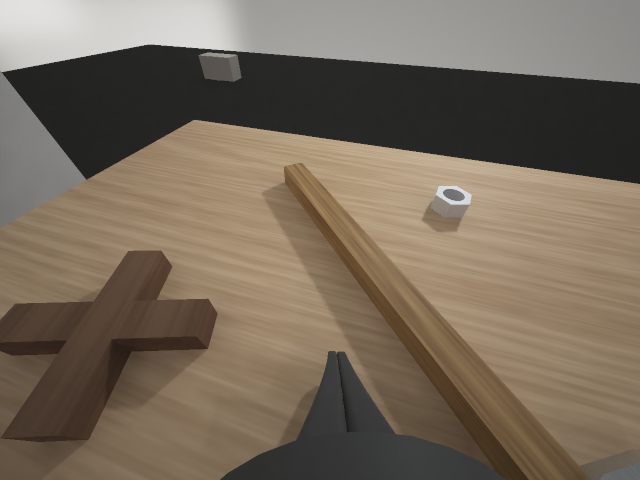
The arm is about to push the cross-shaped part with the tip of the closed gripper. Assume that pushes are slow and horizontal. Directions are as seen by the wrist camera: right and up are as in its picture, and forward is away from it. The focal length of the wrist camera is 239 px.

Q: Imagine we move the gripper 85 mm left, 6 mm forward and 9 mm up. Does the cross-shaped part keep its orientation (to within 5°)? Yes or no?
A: Yes

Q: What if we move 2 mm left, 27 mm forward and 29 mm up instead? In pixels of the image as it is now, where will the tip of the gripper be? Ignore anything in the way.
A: (330, 285)
